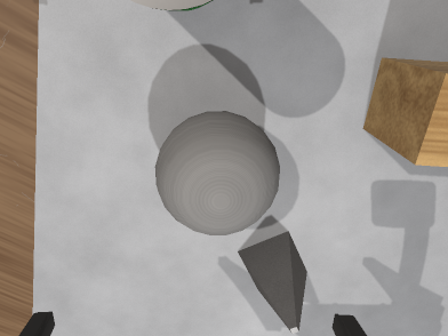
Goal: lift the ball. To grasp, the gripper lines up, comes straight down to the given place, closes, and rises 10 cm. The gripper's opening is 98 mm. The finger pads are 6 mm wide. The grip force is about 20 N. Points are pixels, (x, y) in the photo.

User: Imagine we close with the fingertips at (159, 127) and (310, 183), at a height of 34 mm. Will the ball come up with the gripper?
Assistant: Yes.
